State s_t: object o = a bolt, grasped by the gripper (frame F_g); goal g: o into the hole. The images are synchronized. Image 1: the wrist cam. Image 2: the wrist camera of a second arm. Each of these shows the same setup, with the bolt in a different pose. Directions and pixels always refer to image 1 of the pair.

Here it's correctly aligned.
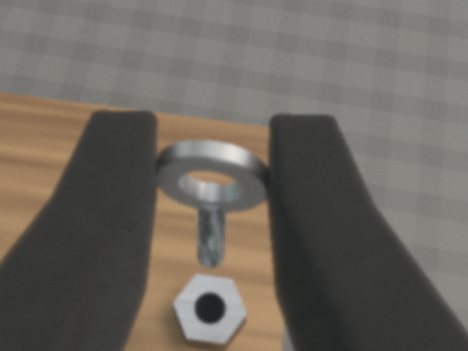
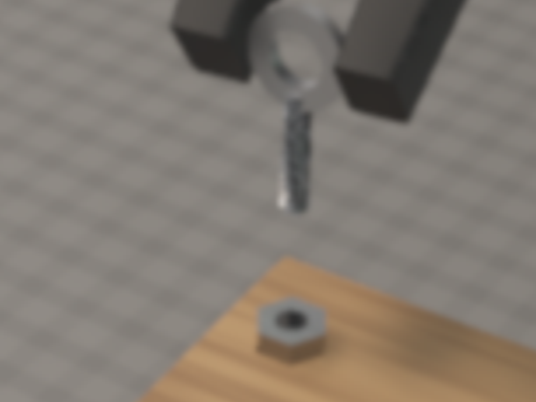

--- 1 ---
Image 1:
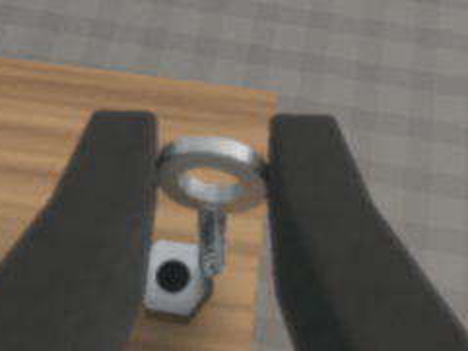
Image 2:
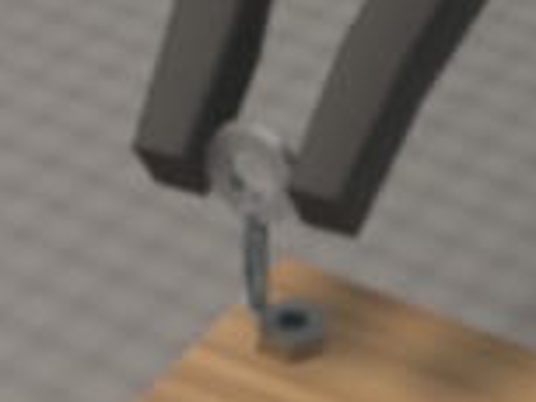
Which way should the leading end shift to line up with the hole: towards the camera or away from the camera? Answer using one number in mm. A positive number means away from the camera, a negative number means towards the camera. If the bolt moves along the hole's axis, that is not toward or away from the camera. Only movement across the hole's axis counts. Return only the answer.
-1
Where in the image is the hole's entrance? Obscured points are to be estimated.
x=173, y=276
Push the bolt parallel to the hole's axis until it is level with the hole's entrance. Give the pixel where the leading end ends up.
x=211, y=269
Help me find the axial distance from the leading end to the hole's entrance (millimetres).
2

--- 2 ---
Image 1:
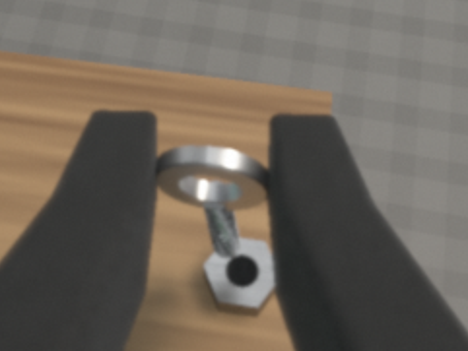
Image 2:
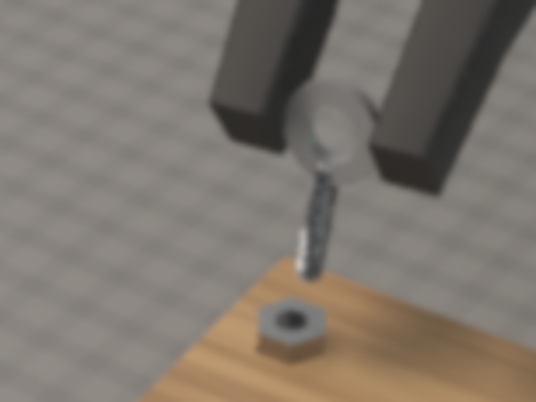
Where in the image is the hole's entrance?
x=242, y=270
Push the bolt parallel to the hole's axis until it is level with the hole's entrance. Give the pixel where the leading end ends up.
x=225, y=270
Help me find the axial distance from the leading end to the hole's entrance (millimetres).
9
